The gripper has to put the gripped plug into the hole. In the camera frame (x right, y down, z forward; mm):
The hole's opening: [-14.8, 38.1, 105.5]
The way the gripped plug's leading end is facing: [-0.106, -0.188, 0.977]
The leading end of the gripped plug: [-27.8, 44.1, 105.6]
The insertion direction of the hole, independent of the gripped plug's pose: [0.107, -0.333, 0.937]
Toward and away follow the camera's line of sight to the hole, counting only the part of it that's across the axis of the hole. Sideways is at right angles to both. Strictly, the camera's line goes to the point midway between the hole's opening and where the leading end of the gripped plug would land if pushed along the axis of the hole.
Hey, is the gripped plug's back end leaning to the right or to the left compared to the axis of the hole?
right
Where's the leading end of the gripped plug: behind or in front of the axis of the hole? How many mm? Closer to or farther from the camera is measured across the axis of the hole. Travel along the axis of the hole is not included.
behind, 10.1 mm
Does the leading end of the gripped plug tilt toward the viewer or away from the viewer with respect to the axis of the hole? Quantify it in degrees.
away, 13°
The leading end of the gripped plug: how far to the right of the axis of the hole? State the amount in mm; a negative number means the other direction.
-9.6
